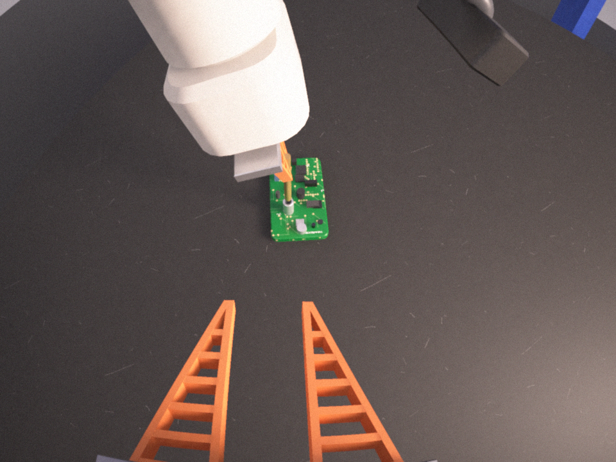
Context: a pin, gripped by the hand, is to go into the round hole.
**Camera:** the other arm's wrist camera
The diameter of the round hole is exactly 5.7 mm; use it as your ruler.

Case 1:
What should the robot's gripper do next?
It's lined up and straight, so guide it straight in.

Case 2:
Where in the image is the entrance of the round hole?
(288, 201)

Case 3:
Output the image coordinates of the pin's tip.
(288, 198)

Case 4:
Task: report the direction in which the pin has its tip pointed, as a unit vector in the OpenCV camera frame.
[-0.03, 0.44, 0.90]

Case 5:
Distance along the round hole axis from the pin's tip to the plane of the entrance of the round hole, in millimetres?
5 mm

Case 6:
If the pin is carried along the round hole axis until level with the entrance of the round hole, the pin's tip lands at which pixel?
(288, 201)

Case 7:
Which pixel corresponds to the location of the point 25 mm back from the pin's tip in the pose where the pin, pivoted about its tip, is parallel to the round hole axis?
(287, 180)
